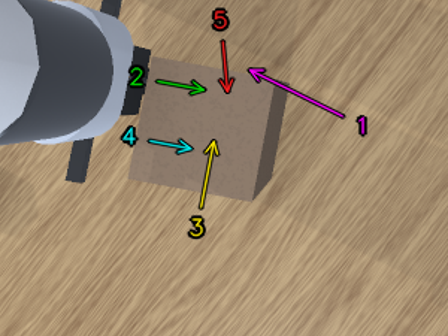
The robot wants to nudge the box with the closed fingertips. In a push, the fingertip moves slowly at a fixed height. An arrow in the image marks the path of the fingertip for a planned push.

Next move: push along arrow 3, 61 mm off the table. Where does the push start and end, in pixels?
From [201, 207] to [213, 141]

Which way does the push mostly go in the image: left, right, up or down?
up

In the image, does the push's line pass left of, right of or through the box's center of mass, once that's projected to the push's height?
Through it

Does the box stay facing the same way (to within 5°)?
Yes
